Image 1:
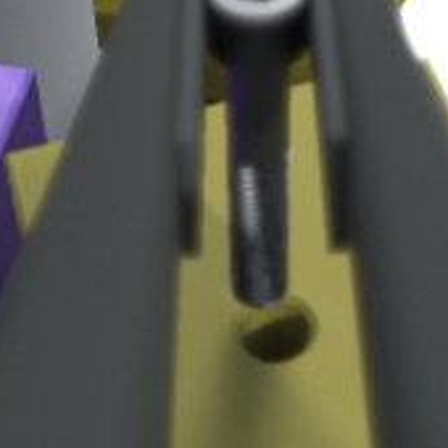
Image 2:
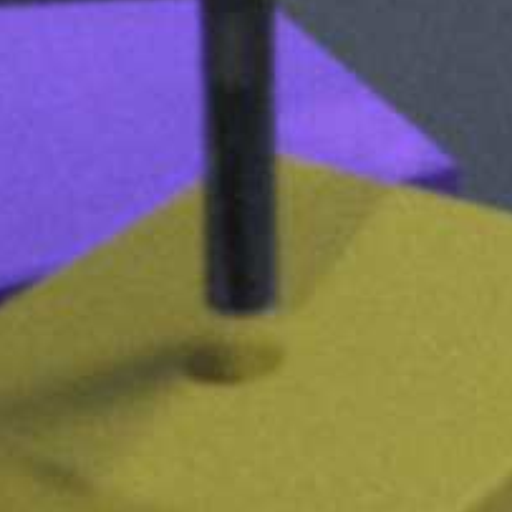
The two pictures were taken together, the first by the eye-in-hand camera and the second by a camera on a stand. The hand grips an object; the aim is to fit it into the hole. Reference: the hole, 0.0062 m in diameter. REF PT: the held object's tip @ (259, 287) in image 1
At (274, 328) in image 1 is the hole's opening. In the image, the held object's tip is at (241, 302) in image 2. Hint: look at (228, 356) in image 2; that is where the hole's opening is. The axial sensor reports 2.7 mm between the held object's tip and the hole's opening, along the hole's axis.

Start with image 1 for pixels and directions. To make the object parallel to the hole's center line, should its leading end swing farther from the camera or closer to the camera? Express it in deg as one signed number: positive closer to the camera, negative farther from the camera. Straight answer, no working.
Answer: -4
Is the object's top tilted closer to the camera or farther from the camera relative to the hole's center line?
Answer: farther
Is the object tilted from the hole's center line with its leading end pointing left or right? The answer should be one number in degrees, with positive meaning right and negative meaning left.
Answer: -1
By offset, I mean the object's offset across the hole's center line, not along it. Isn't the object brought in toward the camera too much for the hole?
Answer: No
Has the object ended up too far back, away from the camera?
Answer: Yes
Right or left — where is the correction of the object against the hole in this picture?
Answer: Right
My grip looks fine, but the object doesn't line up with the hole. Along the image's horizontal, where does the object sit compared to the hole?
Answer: To the left of it.
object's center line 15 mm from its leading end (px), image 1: (258, 160)
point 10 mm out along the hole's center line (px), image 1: (272, 254)
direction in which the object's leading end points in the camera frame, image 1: [0.02, 0.74, 0.67]
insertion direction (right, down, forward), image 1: [0.03, 0.70, 0.72]
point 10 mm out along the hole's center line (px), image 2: (216, 220)
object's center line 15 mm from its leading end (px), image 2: (238, 91)
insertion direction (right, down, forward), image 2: [0.04, 0.89, 0.46]
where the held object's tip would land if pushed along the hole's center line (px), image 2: (244, 338)
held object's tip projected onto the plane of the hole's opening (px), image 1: (260, 307)
